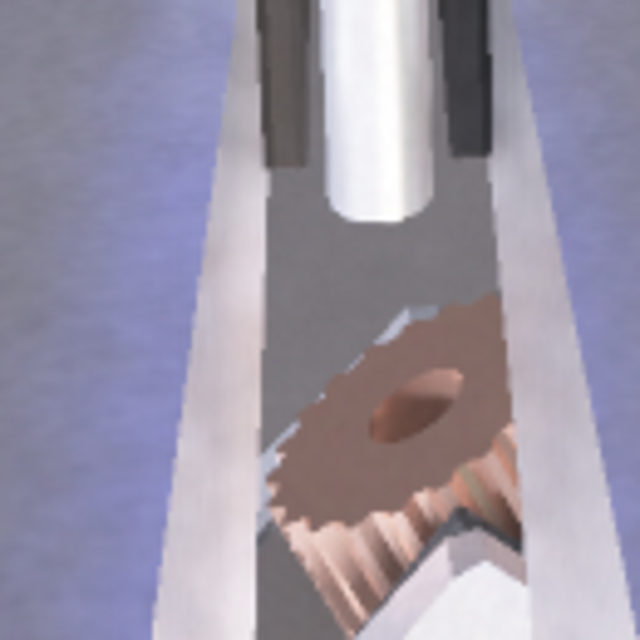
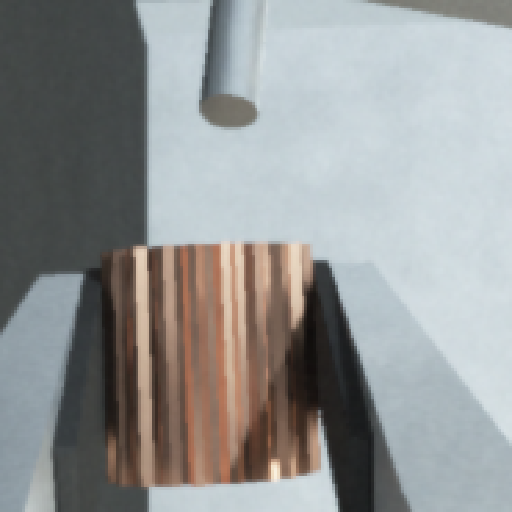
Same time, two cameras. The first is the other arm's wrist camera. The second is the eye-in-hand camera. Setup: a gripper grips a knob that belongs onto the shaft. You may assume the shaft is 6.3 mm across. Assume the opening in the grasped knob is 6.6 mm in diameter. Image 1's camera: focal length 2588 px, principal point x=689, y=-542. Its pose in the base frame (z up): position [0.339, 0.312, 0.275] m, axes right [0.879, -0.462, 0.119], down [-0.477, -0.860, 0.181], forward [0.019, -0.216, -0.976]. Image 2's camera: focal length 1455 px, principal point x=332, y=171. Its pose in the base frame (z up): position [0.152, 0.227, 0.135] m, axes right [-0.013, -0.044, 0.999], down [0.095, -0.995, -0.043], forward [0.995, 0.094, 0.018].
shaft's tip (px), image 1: x=381, y=193
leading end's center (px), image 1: x=414, y=406
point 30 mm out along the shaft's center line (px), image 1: x=395, y=609
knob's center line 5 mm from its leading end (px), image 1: x=452, y=468
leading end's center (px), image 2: x=206, y=249
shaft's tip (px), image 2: x=228, y=111
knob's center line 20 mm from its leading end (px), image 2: x=214, y=451
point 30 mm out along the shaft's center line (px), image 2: x=201, y=372
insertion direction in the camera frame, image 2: [0.05, -0.84, 0.54]
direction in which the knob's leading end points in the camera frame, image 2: [-0.05, -0.99, 0.11]
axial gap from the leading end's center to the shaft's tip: 0.0158 m
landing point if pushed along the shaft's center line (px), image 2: x=220, y=120
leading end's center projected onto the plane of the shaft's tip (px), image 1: x=407, y=182
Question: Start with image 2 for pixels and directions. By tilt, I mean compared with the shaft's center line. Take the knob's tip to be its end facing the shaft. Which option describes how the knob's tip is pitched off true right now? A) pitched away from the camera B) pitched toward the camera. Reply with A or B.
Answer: B
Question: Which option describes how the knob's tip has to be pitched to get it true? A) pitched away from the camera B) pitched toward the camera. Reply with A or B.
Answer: A
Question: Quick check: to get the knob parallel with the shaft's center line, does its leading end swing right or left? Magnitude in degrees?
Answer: right, 8.1°
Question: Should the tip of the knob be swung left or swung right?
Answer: It should be swung right.
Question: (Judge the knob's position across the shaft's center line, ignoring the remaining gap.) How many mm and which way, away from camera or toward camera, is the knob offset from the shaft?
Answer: 1.7 mm away from the camera.
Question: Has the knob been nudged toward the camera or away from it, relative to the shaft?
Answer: Away from it
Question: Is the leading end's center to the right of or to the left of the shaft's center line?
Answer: left
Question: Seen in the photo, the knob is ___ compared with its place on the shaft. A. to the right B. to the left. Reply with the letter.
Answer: B
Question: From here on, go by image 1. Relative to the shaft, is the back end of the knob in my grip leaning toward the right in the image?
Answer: Yes
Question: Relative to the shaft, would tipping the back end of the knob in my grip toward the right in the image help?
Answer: No
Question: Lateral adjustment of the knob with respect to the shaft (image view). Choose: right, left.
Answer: Left
